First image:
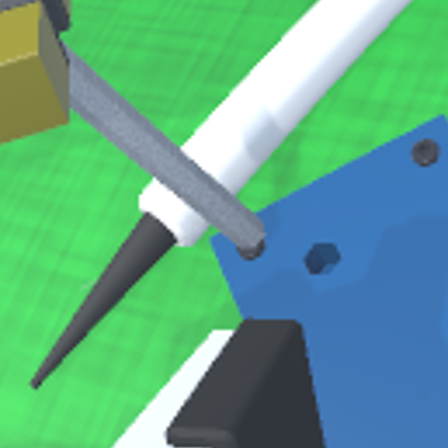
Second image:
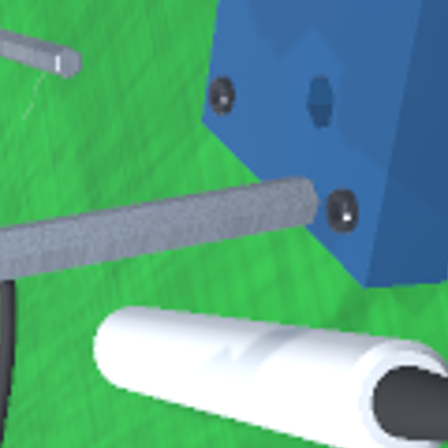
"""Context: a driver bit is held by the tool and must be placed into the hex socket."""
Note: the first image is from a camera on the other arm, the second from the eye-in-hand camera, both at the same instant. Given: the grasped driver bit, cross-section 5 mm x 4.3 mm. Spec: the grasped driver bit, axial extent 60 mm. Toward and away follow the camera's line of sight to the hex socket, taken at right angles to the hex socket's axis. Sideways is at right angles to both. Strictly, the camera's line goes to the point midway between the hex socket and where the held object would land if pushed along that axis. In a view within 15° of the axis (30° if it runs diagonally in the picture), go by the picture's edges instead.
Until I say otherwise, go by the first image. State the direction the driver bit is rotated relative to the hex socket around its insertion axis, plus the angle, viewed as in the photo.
clockwise, 12°
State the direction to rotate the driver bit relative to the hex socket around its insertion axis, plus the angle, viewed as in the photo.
counterclockwise, 12°
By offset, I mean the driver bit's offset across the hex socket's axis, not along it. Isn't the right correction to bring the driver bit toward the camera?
Yes
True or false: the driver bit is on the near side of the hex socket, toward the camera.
False
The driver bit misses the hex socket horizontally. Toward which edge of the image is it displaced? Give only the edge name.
left
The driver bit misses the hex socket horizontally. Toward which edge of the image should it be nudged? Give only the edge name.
right
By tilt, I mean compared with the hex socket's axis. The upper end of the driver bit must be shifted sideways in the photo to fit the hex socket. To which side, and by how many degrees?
Right, 11°
